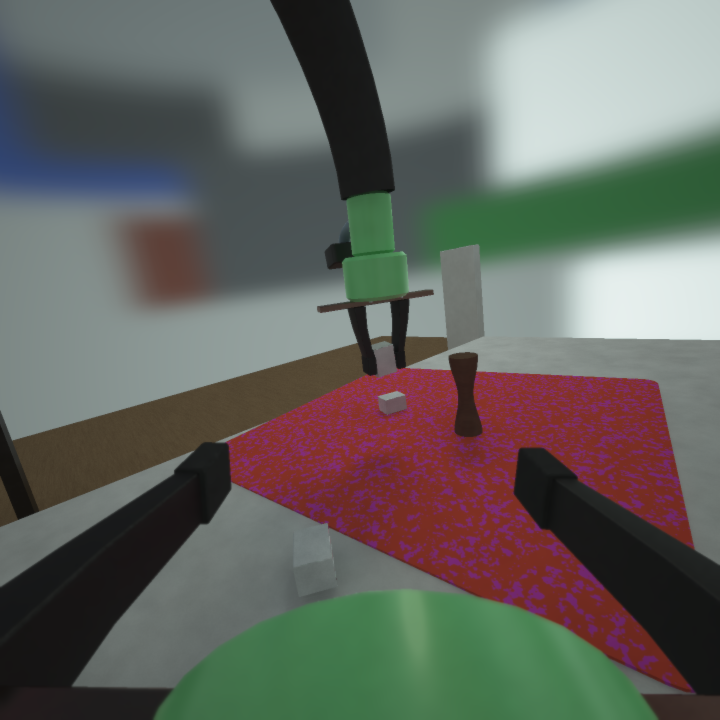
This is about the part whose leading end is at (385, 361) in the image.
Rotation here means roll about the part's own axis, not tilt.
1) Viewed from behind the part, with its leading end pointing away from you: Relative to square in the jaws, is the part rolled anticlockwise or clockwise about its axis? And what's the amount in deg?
4 degrees clockwise

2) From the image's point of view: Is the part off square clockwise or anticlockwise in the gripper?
anticlockwise

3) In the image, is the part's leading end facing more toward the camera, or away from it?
toward
